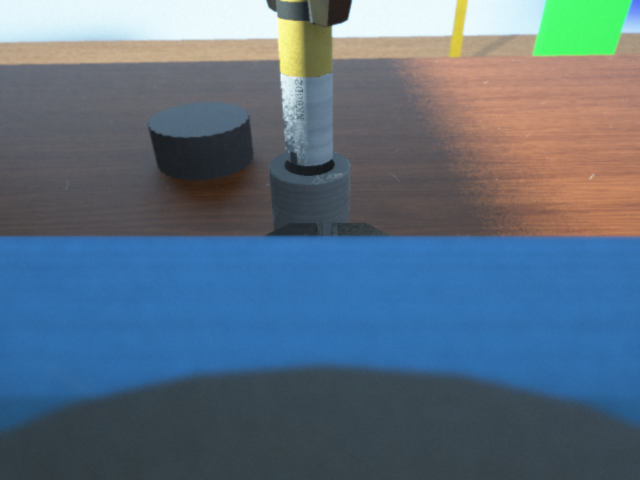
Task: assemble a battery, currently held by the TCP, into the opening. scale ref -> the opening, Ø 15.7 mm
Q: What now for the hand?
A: It's lined up and straight, so guide it straight in.
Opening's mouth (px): (309, 164)
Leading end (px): (309, 156)
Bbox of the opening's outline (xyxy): [284, 153, 334, 175]
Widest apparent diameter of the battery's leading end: 46 px
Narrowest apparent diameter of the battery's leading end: 19 px
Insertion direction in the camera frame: [0.01, 0.82, 0.57]
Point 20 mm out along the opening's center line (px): (307, 100)
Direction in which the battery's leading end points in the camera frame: [0.01, 0.82, 0.57]
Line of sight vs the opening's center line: 64°
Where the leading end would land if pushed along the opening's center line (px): (309, 164)
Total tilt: 0°
